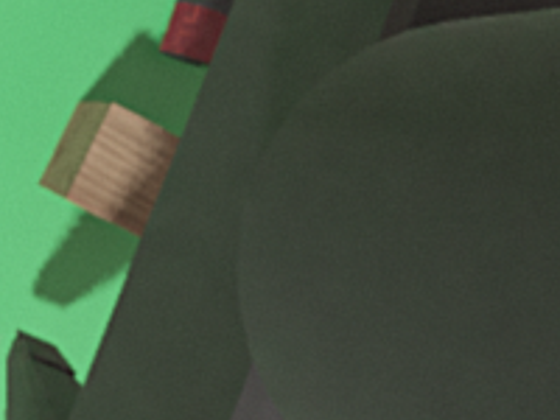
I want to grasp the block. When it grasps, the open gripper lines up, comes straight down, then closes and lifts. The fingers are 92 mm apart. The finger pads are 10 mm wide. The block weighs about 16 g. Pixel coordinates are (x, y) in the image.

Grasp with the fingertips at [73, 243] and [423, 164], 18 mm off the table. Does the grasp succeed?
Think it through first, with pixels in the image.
Way in: clear.
The fingers overlap it by 21 mm from their tips.
They only catch its edge, so the first finger pushes it aside.
Answer: No
